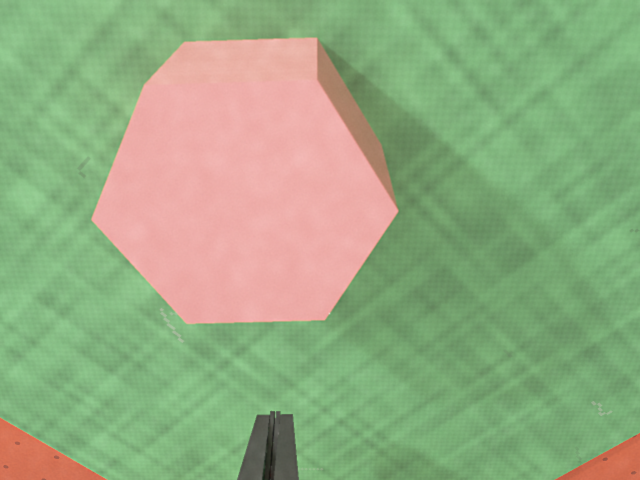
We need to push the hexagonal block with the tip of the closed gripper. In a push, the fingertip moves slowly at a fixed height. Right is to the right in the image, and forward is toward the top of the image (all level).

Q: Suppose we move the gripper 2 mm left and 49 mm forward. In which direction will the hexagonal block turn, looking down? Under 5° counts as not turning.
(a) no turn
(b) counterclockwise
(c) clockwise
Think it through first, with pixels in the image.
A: The push goes from [276, 432] to [257, 249].
In the image, it goes mostly up.
The center of mass is at [253, 177]. Projected to the push's height, it's at [252, 181].
The push's line passes through the center of mass.
Pushing up, through the center of mass, slides it with almost no turn.
Answer: a

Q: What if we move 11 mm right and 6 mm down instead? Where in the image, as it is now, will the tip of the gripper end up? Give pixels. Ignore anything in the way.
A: [323, 412]

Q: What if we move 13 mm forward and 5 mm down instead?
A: [275, 374]
